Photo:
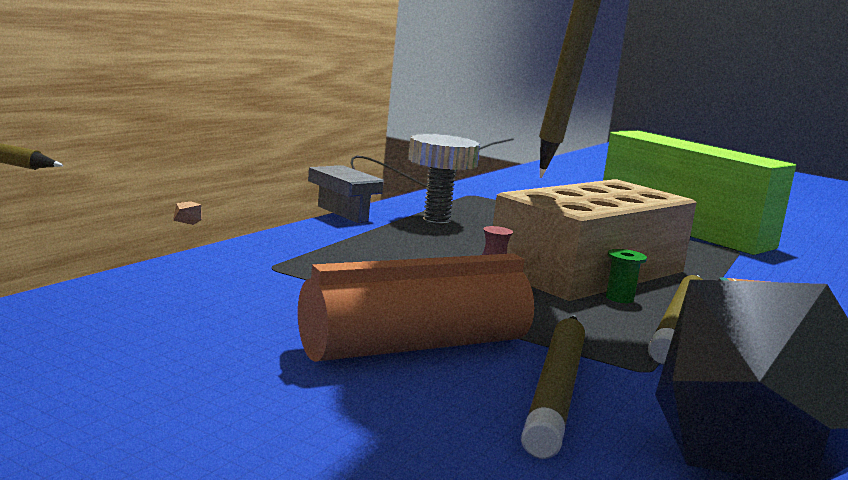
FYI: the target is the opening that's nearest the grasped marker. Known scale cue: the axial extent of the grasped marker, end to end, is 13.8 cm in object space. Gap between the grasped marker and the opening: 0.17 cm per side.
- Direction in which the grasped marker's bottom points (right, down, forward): [-0.20, 0.90, 0.39]
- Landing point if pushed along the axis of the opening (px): [538, 192]
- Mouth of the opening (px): [541, 195]
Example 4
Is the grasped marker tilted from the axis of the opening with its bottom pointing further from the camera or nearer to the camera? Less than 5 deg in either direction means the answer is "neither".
Further
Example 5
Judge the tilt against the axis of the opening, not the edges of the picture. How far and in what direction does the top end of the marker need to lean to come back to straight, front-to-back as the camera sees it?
7° away from the camera
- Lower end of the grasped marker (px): [540, 177]
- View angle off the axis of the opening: 78 deg
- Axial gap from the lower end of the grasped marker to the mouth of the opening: 0.009 m
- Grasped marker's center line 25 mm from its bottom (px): [551, 137]
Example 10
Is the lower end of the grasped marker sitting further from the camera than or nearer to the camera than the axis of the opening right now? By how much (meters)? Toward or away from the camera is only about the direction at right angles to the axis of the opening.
Hard to tell from this view: probably between 0.000 m and 0.012 m further. I'd look again from closer, or from another side.
